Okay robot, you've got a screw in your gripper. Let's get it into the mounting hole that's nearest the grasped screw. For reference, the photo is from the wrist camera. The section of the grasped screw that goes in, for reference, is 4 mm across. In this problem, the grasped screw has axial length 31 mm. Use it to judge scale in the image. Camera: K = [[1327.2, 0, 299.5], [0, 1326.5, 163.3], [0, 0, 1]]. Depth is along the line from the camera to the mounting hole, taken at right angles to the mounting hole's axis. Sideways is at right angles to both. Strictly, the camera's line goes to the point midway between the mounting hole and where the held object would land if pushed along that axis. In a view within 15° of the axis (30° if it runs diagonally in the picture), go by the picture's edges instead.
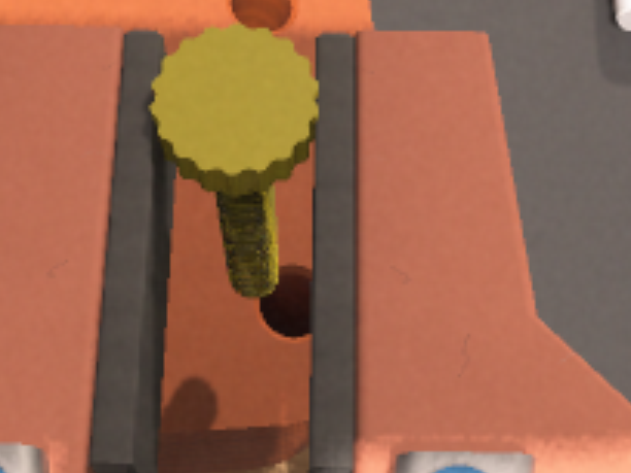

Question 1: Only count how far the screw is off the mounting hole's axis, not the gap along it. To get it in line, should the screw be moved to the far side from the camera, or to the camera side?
To the far side from the camera, 2.0 mm.
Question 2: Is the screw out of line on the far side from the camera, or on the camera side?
On the camera side, 2.0 mm.
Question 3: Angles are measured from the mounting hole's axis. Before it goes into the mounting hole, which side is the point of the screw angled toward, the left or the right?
It's angled toward the right.
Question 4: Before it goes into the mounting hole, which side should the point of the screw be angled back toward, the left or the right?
It should be angled back toward the left.
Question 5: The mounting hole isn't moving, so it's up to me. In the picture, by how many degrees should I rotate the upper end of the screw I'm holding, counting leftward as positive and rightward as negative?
-10°
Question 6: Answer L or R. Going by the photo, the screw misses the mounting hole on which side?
L
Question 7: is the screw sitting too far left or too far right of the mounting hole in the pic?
too far left
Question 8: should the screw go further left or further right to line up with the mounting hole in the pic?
further right
